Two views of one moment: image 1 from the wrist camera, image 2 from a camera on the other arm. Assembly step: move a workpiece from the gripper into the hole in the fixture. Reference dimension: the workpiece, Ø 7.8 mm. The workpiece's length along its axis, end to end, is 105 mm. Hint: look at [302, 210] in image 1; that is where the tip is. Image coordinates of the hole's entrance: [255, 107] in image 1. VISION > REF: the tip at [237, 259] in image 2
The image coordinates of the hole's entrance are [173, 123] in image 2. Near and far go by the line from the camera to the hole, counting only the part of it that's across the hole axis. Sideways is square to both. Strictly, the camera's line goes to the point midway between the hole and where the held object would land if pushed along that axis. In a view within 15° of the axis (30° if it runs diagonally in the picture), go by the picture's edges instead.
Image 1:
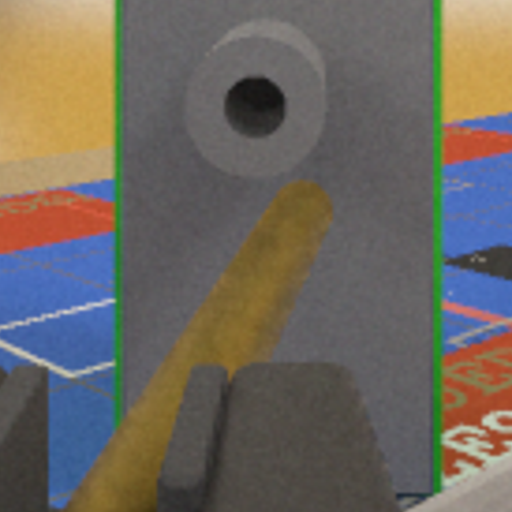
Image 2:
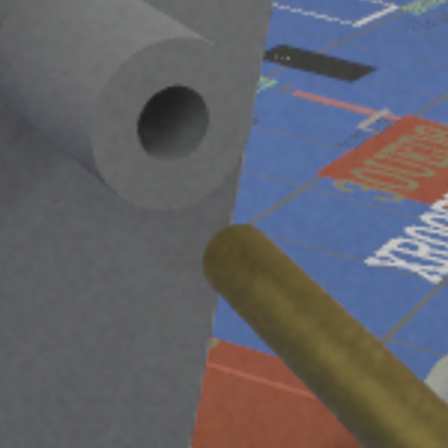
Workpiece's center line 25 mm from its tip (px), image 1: [273, 262]
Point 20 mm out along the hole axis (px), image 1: [246, 131]
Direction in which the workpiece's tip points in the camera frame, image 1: [0.11, 0.00, 0.99]
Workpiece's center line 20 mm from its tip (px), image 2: [308, 330]
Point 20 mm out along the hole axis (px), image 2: [258, 183]
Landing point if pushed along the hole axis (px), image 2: [206, 235]
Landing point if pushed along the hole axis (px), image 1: [303, 197]
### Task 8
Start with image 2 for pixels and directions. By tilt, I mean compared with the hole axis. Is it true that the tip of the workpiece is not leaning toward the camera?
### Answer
Yes
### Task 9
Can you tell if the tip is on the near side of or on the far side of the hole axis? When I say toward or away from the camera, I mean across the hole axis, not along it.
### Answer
Far side
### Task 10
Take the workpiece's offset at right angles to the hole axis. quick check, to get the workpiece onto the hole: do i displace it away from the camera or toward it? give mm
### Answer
toward the camera, 11.5 mm
